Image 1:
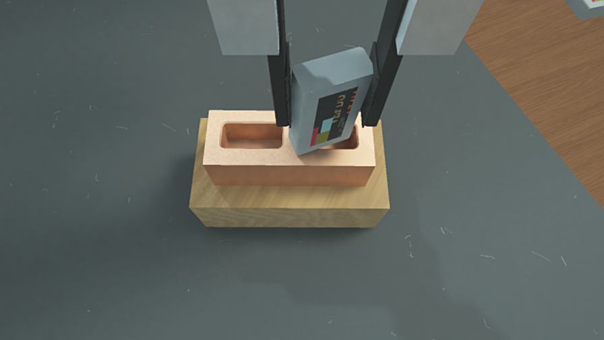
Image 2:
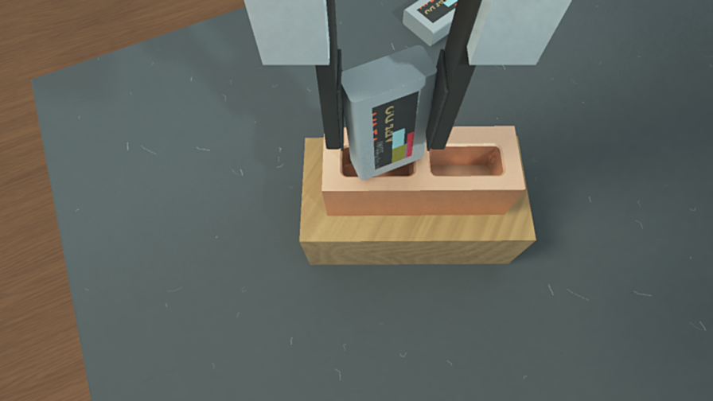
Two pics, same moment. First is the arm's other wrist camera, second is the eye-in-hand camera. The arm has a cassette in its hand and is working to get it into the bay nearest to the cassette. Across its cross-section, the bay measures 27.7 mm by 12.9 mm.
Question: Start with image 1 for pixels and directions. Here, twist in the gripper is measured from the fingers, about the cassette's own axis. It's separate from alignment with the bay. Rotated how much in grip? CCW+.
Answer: +22°

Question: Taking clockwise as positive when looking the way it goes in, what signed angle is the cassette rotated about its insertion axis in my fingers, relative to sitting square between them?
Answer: -22°

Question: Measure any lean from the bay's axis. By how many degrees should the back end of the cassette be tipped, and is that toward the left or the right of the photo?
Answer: 3°, toward the left.

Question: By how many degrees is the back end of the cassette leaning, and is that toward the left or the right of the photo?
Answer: 3°, toward the right.

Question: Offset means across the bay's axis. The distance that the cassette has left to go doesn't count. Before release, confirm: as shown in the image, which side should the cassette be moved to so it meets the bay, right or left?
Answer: Right

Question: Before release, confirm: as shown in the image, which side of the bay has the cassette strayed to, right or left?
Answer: Left

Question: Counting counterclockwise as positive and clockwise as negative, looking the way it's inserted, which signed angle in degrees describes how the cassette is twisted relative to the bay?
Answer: 22°

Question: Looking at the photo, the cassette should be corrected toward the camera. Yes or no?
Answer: No
